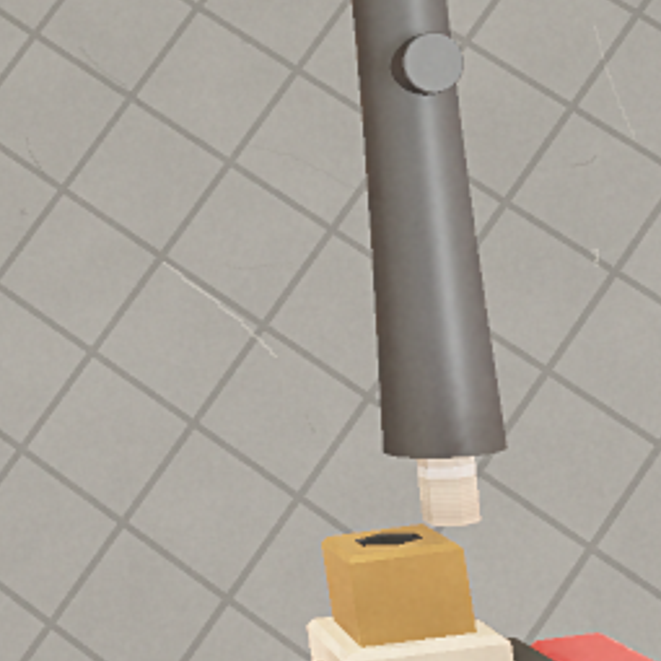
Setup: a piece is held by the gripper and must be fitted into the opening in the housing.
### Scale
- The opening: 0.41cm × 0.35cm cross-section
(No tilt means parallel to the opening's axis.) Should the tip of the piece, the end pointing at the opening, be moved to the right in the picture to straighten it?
Yes
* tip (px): (451, 521)
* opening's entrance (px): (388, 539)

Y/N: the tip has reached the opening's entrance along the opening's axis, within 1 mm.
yes
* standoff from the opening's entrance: 0.6 mm
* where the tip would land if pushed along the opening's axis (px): (452, 530)
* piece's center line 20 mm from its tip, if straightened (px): (402, 213)
